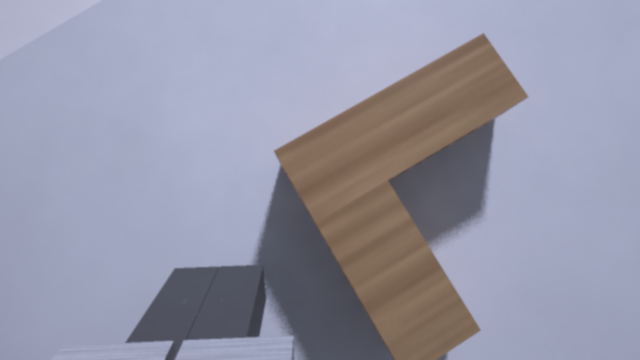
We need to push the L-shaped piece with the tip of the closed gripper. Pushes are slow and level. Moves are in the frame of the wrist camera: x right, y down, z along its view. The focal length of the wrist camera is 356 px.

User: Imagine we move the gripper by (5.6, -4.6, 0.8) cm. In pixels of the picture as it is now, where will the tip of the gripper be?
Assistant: (391, 142)

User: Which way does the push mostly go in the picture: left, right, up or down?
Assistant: right

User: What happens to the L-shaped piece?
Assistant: It slides, and turns clockwise by about 25° (seen from above).
